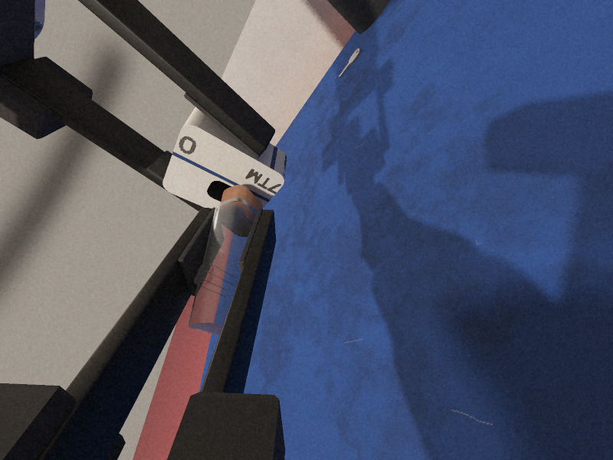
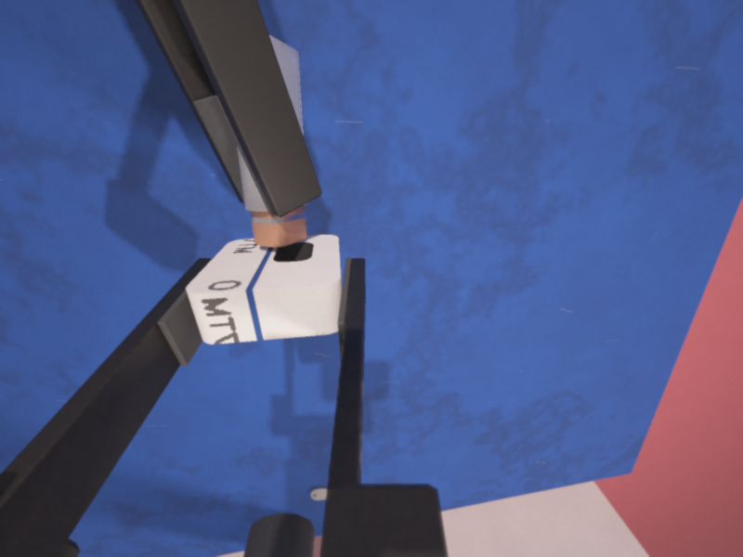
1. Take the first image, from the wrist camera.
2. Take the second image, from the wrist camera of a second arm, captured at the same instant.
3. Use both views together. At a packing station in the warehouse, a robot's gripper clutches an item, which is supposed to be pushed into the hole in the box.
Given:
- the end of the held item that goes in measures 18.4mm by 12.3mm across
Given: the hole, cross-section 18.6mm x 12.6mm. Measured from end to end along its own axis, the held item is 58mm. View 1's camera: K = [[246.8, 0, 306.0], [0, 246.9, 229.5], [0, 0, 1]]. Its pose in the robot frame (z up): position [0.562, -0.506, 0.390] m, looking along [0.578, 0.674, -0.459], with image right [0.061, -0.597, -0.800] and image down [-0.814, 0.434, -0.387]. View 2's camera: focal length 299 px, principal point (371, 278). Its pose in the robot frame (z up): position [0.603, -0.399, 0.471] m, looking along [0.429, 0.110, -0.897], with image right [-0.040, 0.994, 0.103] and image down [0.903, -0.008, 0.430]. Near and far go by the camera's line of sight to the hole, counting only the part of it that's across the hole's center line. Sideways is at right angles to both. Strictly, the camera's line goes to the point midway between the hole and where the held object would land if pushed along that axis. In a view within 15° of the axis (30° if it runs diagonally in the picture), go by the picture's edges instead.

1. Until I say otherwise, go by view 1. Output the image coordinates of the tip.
(243, 198)
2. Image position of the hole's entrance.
(228, 195)
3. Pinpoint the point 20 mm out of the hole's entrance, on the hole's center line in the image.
(217, 229)
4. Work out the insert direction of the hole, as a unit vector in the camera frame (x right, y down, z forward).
[0.03, -0.78, 0.62]
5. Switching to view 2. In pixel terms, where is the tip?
(282, 240)
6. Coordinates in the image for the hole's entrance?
(294, 251)
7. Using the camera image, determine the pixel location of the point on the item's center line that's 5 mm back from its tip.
(280, 226)
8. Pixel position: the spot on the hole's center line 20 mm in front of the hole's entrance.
(286, 191)
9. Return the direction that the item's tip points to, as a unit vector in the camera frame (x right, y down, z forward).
[-0.01, 0.94, 0.35]
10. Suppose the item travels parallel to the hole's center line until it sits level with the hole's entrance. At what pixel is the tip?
(282, 246)
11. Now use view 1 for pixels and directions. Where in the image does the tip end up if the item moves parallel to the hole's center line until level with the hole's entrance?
(244, 195)
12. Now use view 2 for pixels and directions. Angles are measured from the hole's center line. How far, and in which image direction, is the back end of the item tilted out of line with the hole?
3.1° to the right
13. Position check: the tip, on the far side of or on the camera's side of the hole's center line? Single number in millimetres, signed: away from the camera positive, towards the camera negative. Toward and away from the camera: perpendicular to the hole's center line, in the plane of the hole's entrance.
6.7
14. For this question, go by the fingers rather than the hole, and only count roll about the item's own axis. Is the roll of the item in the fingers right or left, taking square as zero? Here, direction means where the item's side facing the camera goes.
Right
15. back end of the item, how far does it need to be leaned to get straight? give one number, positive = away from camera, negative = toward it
-4.6°
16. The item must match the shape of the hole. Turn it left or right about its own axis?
Right
